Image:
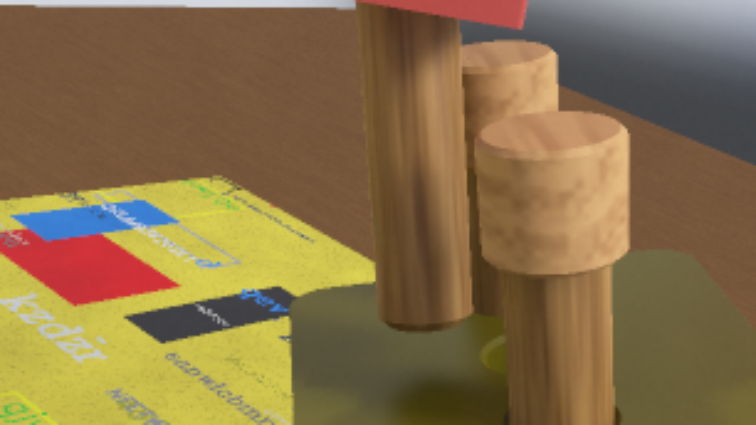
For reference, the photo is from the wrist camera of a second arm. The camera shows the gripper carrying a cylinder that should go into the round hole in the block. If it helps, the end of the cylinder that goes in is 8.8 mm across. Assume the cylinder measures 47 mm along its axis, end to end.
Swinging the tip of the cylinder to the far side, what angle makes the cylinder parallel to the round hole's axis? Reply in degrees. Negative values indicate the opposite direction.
10.5
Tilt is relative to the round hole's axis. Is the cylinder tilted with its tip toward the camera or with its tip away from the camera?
It's tilted 10.5° with its tip toward the camera.
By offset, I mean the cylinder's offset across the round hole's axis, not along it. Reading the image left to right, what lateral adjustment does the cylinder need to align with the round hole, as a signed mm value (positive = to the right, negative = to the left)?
+9.8 mm
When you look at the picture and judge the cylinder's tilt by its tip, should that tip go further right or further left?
The tip should go further right.
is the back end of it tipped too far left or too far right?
right
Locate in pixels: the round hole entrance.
(533, 352)
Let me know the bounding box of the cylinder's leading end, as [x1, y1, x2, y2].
[389, 314, 463, 332]
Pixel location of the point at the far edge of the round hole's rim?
(529, 332)
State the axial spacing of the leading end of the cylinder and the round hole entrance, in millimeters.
3.9
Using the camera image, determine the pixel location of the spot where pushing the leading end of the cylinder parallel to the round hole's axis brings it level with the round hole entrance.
(429, 360)
